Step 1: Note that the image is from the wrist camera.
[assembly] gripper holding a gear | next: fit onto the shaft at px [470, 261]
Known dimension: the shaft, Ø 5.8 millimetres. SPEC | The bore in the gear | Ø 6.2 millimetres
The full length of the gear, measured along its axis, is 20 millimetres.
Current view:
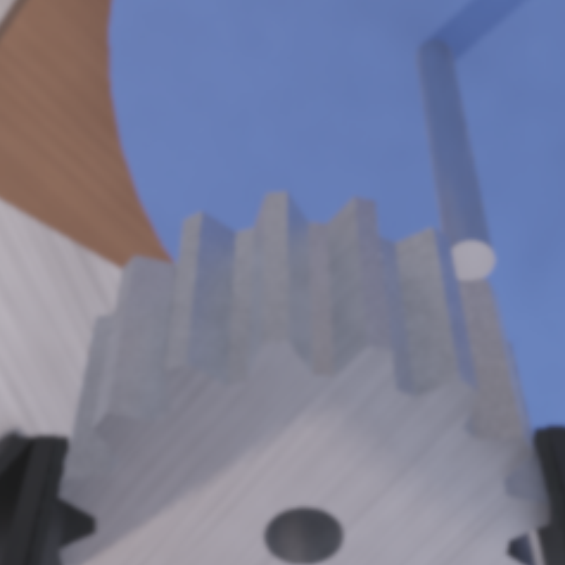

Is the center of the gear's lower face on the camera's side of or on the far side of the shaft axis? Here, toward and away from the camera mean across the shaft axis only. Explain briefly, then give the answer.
Leading end at (301, 369), shaft at (470, 261)
Gap along the axis ≈ 35.9 mm
Pushed straight on, it lands at (304, 165)
Its miss has a component of 109.8 px towards the camera
Scale that way ≈ 7.28 px/mm
Offset = 109.8 / 7.28 = 15.1 mm
Answer: camera's side
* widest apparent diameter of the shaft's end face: 49 px
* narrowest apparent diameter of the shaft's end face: 40 px
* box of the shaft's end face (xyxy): [445, 240, 494, 281]
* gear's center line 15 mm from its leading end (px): (303, 491)
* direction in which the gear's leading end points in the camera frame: [-0.02, -0.49, 0.87]
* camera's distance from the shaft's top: 15.8 cm
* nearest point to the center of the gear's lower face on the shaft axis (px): (508, 479)
